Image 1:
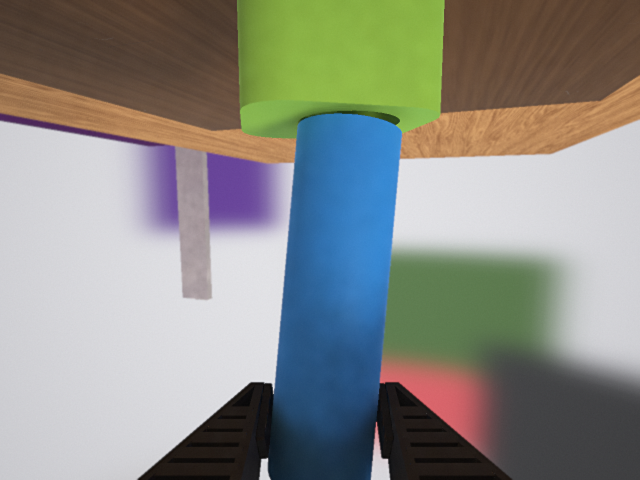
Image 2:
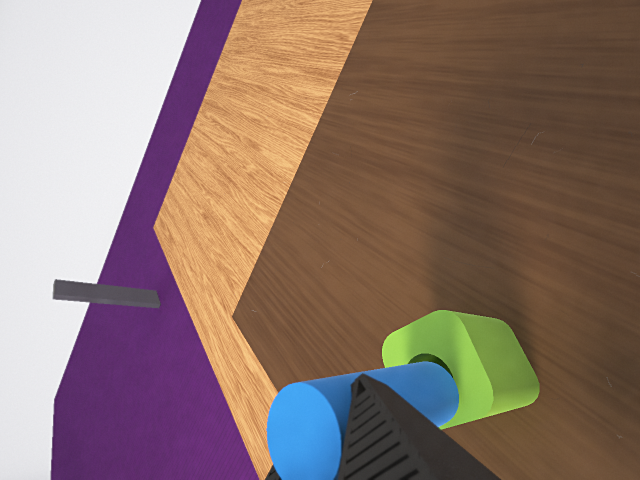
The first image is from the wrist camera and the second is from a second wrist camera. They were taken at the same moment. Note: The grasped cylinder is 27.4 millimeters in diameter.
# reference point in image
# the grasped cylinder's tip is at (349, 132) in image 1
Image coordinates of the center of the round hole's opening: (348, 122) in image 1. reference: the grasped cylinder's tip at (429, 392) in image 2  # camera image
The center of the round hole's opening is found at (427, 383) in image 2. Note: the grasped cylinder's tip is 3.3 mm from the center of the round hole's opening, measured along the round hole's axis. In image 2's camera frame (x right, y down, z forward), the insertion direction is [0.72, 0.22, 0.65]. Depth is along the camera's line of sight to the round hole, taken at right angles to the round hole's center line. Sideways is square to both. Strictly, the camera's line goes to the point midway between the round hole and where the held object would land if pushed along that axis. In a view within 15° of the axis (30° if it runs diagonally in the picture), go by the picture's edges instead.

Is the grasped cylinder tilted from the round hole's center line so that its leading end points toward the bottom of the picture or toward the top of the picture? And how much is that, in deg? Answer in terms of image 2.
4° up

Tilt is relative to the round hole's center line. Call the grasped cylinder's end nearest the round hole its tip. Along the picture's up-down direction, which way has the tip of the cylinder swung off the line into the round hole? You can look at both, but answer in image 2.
Upward

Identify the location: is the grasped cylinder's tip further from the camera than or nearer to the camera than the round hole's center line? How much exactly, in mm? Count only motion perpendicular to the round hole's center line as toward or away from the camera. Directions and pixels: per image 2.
1.8 mm nearer

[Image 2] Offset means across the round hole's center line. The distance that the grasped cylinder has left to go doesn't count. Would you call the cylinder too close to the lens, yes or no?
Yes

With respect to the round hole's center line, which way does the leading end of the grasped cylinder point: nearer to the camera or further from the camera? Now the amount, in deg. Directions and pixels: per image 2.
7° further

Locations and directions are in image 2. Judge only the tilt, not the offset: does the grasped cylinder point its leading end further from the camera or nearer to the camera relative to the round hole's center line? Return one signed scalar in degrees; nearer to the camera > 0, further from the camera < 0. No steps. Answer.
-7

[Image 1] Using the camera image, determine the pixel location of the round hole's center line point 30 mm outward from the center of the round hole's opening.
(347, 231)

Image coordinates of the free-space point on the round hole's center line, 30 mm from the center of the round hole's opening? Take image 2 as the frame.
(390, 387)

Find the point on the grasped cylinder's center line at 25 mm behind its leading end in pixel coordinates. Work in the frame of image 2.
(405, 400)

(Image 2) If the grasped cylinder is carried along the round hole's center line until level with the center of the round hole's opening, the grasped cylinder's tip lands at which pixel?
(432, 392)

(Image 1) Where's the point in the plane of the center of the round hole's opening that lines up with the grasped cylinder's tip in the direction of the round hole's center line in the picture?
(349, 119)
